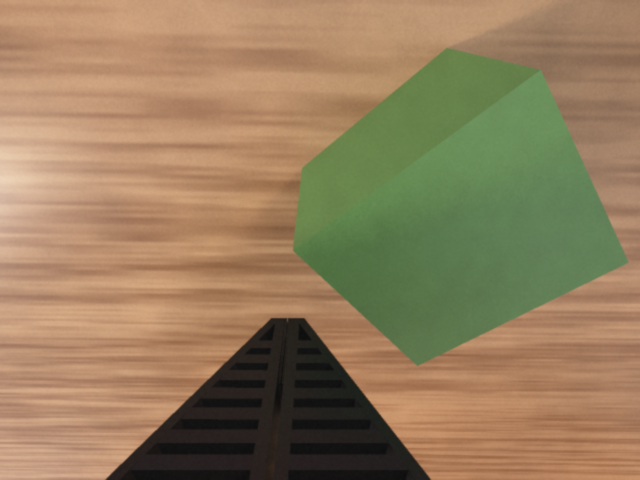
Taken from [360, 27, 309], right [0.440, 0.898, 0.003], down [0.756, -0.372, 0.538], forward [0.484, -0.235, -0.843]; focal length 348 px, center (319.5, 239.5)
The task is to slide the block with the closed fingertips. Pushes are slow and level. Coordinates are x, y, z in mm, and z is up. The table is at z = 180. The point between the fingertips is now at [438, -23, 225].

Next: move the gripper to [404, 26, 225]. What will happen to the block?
It slides, and turns clockwise by about 40° (seen from above).
